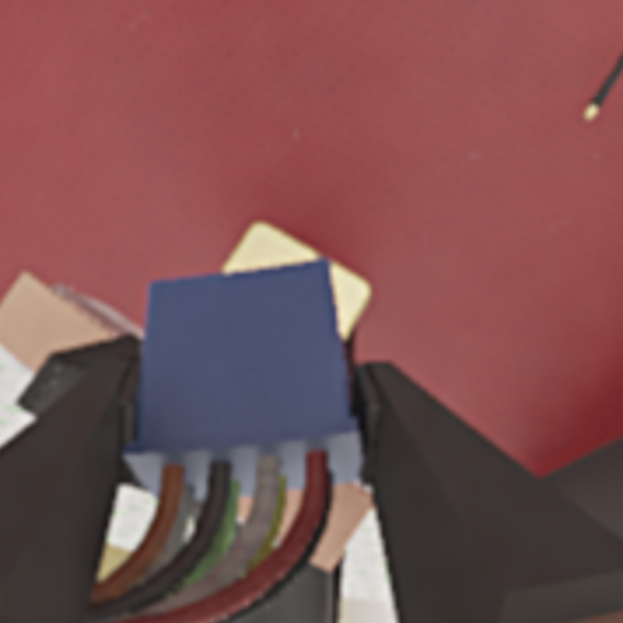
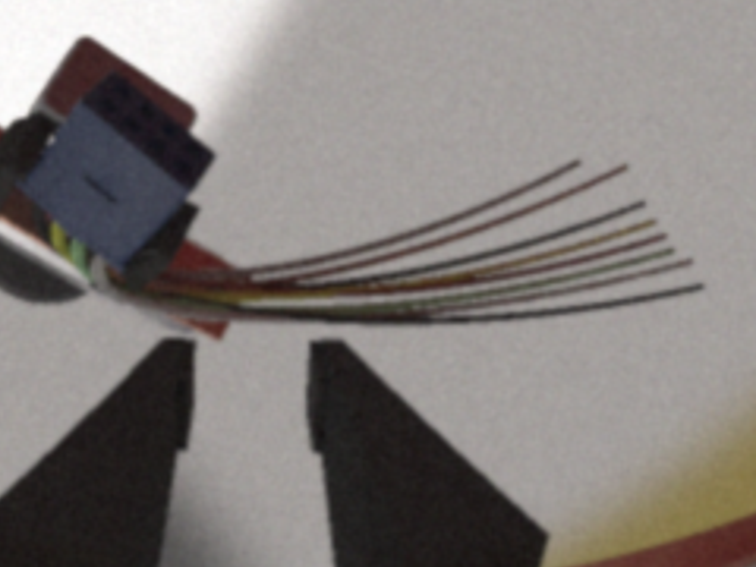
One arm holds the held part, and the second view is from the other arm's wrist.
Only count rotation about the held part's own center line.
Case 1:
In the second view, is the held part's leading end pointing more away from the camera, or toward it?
Toward
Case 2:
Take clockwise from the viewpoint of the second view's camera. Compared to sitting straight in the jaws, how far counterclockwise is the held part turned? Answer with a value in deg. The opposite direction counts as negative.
-12
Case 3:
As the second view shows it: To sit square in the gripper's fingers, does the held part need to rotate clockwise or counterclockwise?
Counterclockwise
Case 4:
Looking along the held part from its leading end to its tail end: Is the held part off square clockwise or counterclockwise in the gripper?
Clockwise
